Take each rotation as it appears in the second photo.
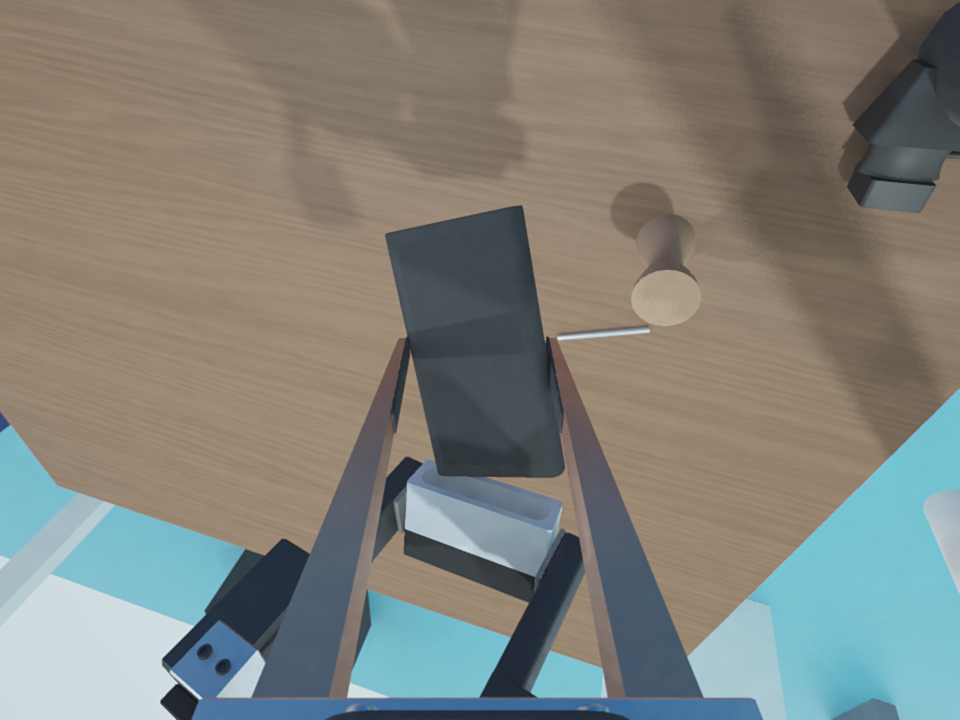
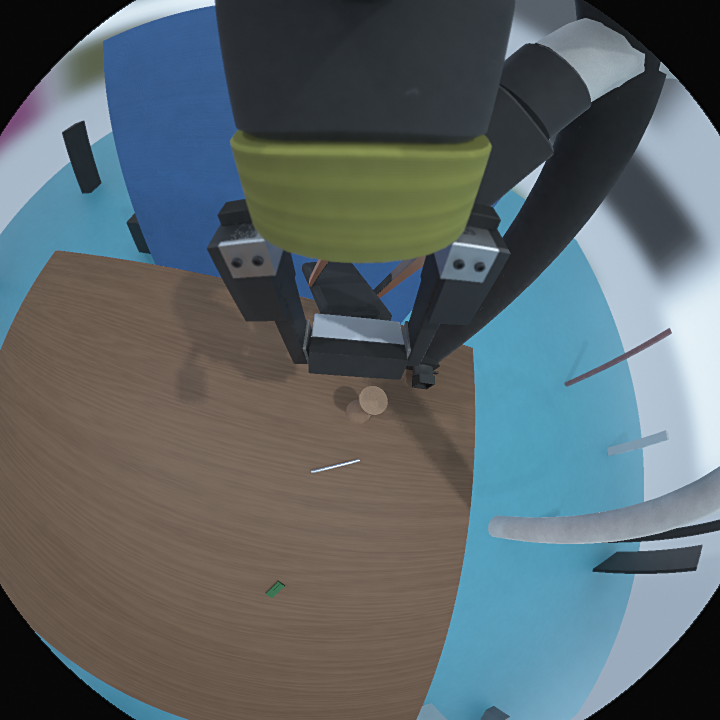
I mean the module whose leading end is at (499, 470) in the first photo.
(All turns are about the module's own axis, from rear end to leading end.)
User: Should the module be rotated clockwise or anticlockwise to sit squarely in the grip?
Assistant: Clockwise
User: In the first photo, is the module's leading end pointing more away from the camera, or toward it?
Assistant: Away
